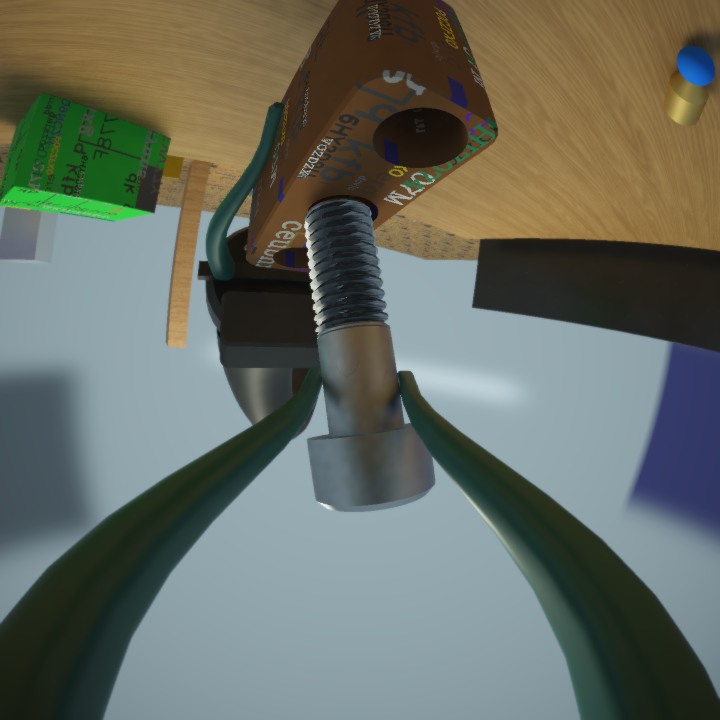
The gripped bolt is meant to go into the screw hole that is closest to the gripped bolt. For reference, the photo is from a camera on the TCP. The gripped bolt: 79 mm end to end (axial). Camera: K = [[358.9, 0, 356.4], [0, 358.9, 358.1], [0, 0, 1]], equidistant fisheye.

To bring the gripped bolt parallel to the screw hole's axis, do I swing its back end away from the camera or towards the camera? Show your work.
If it were straight, the gripped bolt would be seen about 60° from end-on
It's seen about 58° from end-on
Its back end leans 60 - 58 = 2° towards the camera, so its leading end points away from the camera
=> Away

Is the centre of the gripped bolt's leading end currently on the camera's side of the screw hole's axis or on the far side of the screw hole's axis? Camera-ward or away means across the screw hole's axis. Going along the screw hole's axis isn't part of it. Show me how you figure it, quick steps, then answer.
Leading end at [337, 215], screw hole at [343, 213]
Gap along the axis ≈ 1.2 mm
Pushed straight in, it lands at [337, 211]
Its miss has a component of 2.2 px towards the camera
Scale that way ≈ 1.65 px/mm
Offset = 2.2 / 1.65 = 1.3 mm
=> Camera's side

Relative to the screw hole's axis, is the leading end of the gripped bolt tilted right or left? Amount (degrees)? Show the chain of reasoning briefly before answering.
Leading end at [337, 215]
50 mm back along its center line: [360, 385]
If it were straight, that would be at [338, 387]
The difference has a component of 22.2 px right
At about 3.86 px/mm, that's 22.2 / 3.86 = 5.8 mm
Its back end leans asin(5.8 / 50) = 7° that way, so its leading end points left
=> 7° left

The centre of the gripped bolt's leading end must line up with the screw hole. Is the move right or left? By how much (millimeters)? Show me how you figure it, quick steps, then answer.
Leading end at [337, 215], screw hole at [343, 213]
Gap along the axis ≈ 1.2 mm
Pushed straight in, it lands at [337, 211]
Its miss has a component of 5.8 px left
Scale that way ≈ 3.38 px/mm
Offset = 5.8 / 3.38 = 1.7 mm
=> 1.7 mm right
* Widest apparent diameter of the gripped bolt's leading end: 62 px
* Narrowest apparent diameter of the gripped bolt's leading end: 32 px
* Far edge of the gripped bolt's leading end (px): [337, 229]
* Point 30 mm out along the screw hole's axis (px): [344, 309]
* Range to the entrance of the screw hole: 11.0 cm
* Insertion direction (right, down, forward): [-0.02, -0.99, 0.12]
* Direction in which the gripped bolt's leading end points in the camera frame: [-0.14, -0.98, 0.15]
